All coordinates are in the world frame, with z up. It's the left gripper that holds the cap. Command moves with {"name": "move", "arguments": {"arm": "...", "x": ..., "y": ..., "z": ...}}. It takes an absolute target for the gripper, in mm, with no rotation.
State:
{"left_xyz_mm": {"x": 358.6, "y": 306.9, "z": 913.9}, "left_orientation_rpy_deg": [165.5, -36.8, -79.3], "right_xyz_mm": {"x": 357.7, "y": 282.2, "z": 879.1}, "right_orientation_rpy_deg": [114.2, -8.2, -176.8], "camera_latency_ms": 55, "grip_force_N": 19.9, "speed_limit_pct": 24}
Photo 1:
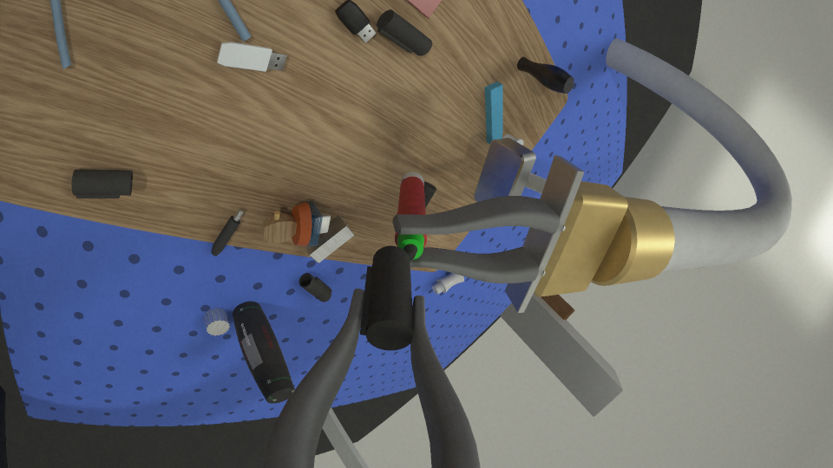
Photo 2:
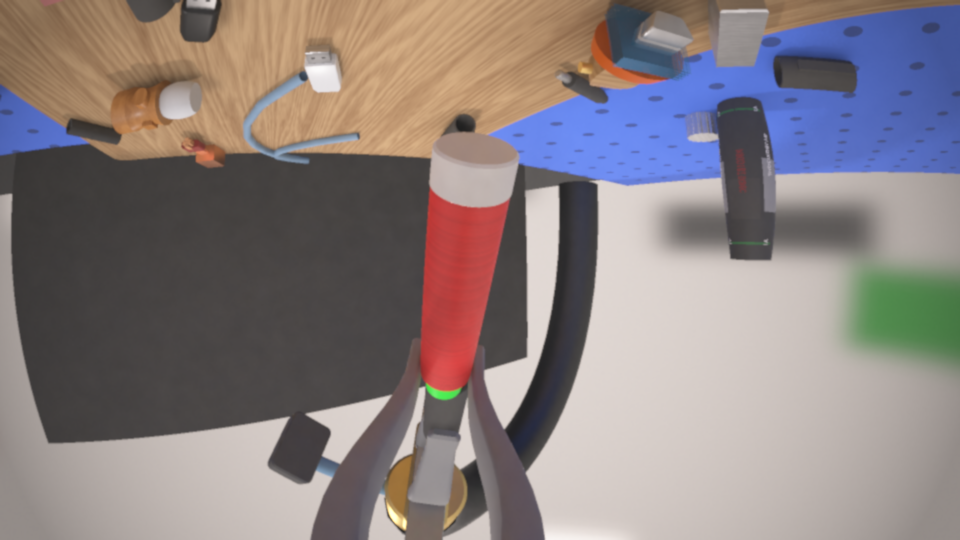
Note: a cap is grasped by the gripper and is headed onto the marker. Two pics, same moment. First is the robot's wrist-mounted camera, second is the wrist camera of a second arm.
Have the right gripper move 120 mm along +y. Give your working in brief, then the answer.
Now at {"x": 357.7, "y": 282.2, "z": 879.1}
Move by {"x": 0.0, "y": 120.0, "z": 0.0}
x: 357.7 + 0.0 = 357.7
y: 282.2 + 120.0 = 402.2
z: 879.1 + 0.0 = 879.1
Answer: {"name": "move", "arguments": {"arm": "right", "x": 357.7, "y": 402.2, "z": 879.1}}
